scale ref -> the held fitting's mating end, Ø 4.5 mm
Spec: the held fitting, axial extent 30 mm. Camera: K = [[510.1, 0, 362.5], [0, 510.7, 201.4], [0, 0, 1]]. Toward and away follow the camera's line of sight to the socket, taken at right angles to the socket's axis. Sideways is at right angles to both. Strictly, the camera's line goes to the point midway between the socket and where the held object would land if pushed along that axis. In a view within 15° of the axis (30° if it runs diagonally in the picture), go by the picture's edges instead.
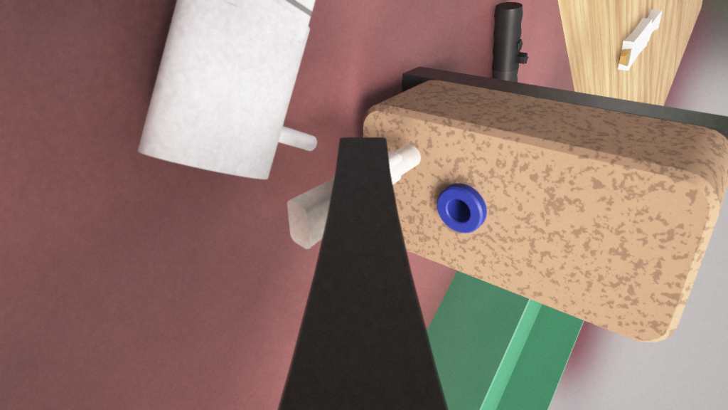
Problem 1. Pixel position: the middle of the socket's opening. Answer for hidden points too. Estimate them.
(458, 211)

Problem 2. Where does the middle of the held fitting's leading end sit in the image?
(411, 154)

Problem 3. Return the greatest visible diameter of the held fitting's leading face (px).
23 px

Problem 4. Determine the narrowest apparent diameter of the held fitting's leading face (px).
16 px

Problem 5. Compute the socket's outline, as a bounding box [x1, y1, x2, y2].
[446, 199, 469, 222]

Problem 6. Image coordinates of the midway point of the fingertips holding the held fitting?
(362, 174)

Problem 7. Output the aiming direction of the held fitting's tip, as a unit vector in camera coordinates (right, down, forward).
[0.66, -0.43, 0.61]

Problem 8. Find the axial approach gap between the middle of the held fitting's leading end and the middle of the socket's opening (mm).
2.3 mm

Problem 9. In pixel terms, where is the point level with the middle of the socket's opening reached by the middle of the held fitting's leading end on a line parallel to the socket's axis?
(418, 150)

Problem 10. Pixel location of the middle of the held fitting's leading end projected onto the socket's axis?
(452, 216)

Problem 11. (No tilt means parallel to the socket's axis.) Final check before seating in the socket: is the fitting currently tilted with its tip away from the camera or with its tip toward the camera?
It is tilted with its tip 6° toward the camera.

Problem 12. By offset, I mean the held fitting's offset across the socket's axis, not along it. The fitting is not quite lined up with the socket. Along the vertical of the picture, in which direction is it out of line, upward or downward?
Upward

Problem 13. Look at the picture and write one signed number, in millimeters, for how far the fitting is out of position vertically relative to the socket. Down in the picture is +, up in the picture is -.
-14.4 mm
